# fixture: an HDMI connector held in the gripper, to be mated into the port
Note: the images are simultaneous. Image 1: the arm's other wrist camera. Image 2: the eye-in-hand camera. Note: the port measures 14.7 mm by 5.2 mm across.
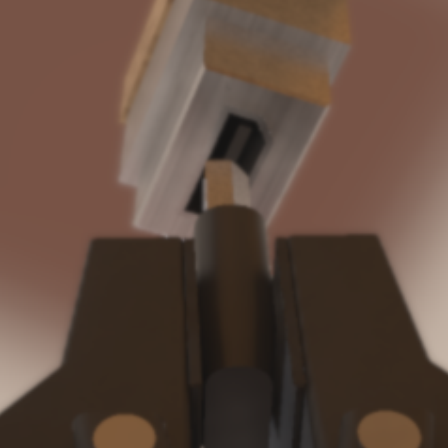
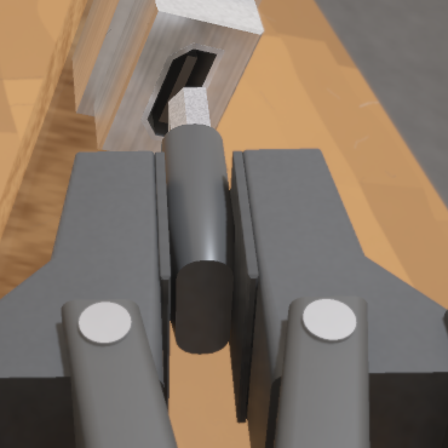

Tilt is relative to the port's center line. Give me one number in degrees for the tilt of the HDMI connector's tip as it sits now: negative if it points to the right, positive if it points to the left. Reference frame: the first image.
+3.4°
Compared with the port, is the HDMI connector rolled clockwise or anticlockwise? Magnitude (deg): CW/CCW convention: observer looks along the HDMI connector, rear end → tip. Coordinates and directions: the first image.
19.2 deg anticlockwise
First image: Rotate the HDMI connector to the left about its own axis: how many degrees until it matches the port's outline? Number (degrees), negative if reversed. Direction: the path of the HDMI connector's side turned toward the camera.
-19.2
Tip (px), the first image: (225, 211)
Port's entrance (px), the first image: (227, 169)
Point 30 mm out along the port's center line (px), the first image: (220, 368)
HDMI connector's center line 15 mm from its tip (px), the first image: (231, 311)
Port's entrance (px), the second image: (178, 93)
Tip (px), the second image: (185, 131)
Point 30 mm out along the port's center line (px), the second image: (210, 262)
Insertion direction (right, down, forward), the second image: [-0.08, -0.61, 0.79]
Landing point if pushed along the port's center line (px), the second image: (178, 94)
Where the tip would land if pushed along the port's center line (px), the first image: (226, 168)
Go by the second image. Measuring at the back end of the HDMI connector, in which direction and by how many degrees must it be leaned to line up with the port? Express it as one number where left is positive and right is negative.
-3.3°
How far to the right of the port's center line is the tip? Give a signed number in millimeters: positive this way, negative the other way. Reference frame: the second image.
0
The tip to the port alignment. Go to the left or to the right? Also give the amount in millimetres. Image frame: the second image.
0 mm
